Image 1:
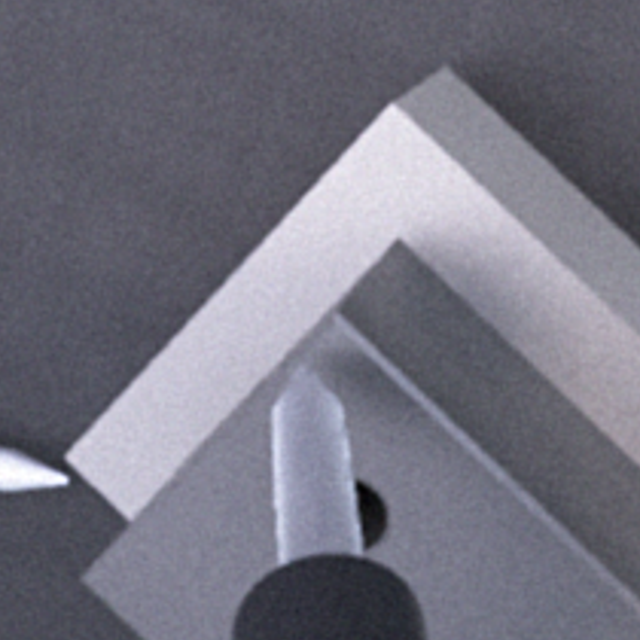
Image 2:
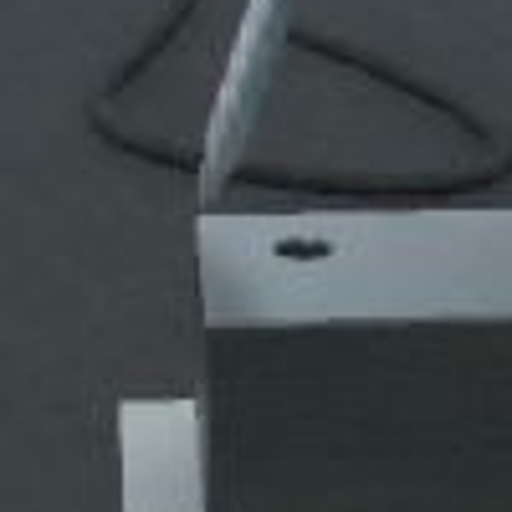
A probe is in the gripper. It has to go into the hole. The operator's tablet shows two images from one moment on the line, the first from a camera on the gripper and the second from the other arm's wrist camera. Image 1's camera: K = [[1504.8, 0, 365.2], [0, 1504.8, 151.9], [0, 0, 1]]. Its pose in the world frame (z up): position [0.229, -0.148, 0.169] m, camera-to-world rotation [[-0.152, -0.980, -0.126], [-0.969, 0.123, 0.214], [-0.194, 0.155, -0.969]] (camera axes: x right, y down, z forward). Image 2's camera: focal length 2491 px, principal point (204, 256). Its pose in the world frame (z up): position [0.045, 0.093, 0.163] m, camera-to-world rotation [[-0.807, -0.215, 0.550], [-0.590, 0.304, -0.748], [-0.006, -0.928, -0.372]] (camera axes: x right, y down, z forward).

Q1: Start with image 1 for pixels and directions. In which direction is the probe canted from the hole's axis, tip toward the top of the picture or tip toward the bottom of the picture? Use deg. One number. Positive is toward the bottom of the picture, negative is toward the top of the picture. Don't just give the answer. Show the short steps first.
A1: Tip at (303, 369)
30 mm back along its center line: (327, 620)
If it were straight, that would be at (174, 531)
The difference has a component of 88.9 px toward the bottom of the picture
At about 17.23 px/mm, that's 88.9 / 17.23 = 5.2 mm
Its rear end leans asin(5.2 / 30) = 10° that way, so its tip points toward the top of the picture
Answer: -10

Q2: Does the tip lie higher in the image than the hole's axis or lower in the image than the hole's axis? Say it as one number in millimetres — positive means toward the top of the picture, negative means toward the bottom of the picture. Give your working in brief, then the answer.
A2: Tip at (303, 369), hole at (348, 518)
Gap along the axis ≈ 2.5 mm
Pushed straight in, it lands at (310, 359)
Its miss has a component of 156.7 px toward the top of the picture
Scale that way ≈ 12.62 px/mm
Offset = 156.7 / 12.62 = 12.4 mm
Answer: 12.4

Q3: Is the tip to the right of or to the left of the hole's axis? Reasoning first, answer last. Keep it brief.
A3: Tip at (303, 369), hole at (348, 518)
Gap along the axis ≈ 2.5 mm
Pushed straight in, it lands at (310, 359)
Its miss has a component of 37.0 px to the left
Scale that way ≈ 12.9 px/mm
Offset = 37.0 / 12.9 = 2.9 mm
Answer: Left

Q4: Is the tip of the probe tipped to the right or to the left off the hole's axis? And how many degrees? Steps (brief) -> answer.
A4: Tip at (303, 369)
30 mm back along its center line: (327, 620)
If it were straight, that would be at (174, 531)
The difference has a component of 144.8 px to the right
At about 17.72 px/mm, that's 144.8 / 17.72 = 8.2 mm
Its rear end leans asin(8.2 / 30) = 16° that way, so its tip points to the left
Answer: Left, 16 degrees
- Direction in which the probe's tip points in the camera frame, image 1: [-0.08, -0.32, 0.94]
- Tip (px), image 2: (205, 205)
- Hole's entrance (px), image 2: (303, 248)
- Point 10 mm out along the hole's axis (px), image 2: (304, 162)
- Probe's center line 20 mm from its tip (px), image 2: (261, 39)
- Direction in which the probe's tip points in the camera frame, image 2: [-0.31, 0.91, 0.29]
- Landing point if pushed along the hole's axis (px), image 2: (205, 226)

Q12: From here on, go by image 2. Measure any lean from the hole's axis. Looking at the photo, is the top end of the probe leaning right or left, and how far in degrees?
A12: Right, 18°

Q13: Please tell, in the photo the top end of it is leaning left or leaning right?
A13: right
